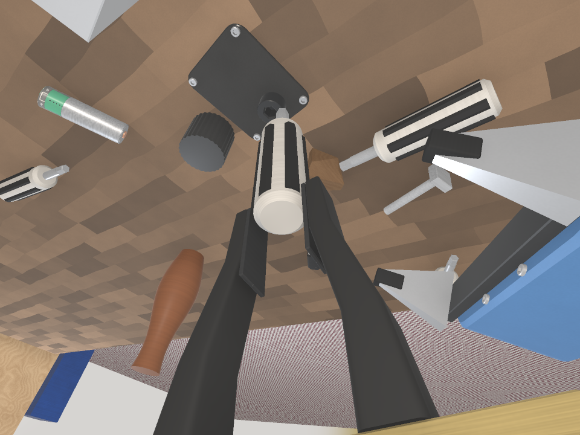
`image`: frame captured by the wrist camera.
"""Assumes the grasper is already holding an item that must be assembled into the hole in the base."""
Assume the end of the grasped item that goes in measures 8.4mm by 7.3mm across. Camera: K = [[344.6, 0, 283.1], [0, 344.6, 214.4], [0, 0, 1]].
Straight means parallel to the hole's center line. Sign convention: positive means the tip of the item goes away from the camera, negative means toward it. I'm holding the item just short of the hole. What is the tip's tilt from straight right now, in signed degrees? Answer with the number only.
14

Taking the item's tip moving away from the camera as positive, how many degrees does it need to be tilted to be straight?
-14°

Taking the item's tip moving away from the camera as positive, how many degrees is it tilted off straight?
14°

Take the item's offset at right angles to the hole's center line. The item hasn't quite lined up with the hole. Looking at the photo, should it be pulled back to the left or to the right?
It should be pulled back to the left.

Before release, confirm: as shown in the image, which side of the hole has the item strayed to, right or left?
Right

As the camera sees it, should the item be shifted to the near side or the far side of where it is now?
the far side

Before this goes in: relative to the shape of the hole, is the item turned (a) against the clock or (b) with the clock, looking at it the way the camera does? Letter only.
b

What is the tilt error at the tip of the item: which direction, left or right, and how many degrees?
Left, 6°

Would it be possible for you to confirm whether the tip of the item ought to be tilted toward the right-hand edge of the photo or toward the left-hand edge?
It ought to be tilted toward the right-hand edge.
